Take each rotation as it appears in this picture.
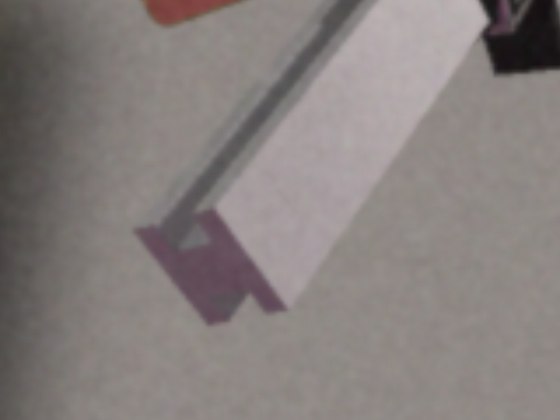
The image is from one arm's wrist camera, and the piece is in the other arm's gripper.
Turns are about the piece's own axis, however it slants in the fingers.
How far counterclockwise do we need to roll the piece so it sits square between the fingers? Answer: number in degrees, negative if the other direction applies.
-10

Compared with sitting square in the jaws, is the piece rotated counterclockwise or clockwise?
Counterclockwise
